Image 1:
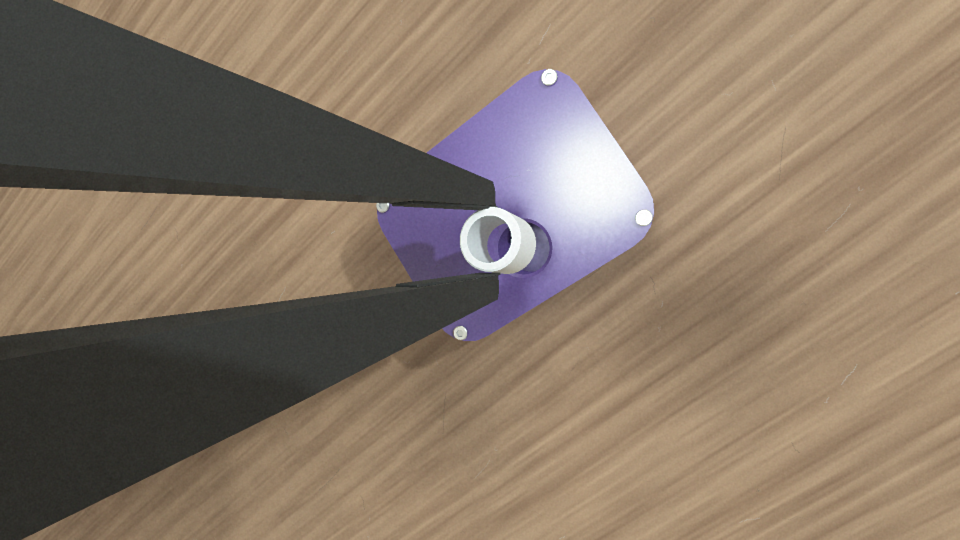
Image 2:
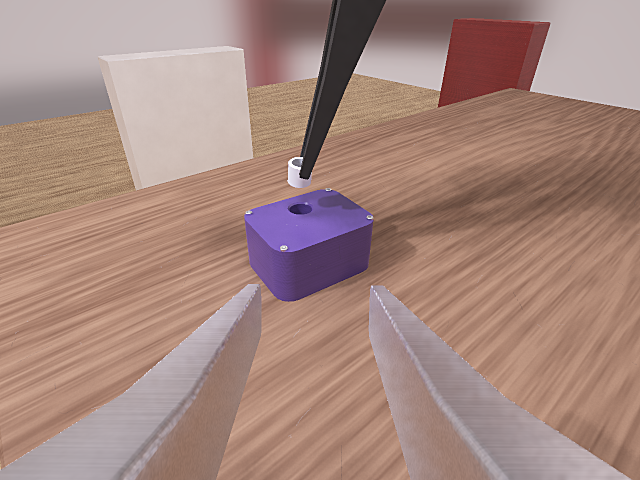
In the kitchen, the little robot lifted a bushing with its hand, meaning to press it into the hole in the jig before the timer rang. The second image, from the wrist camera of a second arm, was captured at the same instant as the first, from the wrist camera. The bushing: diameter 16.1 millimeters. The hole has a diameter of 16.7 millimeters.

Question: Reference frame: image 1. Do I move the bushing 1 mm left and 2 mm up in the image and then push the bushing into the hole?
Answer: Not yet. That move goes the wrong way. Swing the bushing's back end 4 deg right and 6 deg down in the image, pivoting on its leading end. Shift the bushing 1 mm left and 2 mm down in the image. Then slide it straight in.

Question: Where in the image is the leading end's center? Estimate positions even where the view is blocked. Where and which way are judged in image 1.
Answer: [507, 244]

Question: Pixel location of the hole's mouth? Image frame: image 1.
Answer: [522, 248]

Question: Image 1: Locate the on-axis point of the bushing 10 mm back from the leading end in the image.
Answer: [495, 240]

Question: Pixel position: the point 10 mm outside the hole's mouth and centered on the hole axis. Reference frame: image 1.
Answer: [515, 249]

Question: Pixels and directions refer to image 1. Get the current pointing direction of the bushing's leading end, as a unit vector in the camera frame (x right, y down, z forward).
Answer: [0.37, 0.05, 0.93]

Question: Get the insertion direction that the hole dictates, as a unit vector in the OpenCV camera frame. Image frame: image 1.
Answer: [0.30, -0.07, 0.95]

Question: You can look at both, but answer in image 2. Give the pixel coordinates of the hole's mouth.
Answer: [300, 208]

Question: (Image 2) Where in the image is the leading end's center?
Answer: [299, 181]

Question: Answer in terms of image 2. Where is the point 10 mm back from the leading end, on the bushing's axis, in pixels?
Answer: [300, 168]

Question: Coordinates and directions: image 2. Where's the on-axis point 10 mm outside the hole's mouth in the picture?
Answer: [300, 195]

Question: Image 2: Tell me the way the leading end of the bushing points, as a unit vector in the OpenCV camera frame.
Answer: [-0.08, 0.77, 0.64]

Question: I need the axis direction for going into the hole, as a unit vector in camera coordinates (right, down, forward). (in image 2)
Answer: [-0.01, 0.84, 0.55]

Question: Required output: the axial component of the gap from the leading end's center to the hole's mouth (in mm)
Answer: 22

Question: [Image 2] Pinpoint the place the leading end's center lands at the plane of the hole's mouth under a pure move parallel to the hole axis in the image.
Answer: [299, 209]

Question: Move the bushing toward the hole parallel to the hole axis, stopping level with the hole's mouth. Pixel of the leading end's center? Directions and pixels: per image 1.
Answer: [524, 243]

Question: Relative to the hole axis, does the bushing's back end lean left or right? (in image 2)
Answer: Right

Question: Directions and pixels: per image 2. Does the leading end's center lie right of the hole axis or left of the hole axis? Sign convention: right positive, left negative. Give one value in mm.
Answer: -1
